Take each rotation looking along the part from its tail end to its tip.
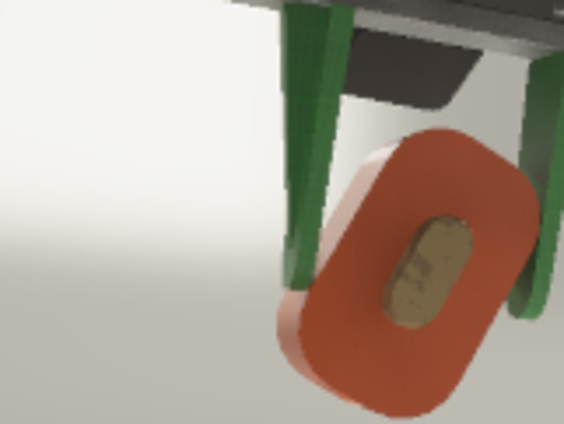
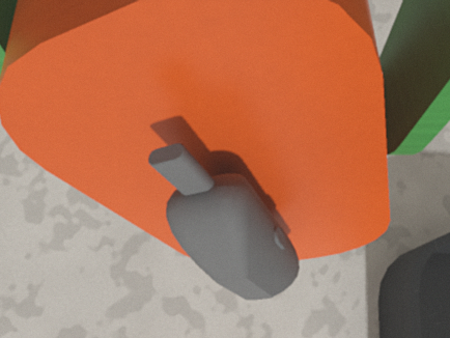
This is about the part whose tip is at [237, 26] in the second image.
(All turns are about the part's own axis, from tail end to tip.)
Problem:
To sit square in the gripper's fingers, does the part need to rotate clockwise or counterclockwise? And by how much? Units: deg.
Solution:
Clockwise, 23°
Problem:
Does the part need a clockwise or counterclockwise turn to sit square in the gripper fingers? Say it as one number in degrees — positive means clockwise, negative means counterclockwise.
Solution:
23
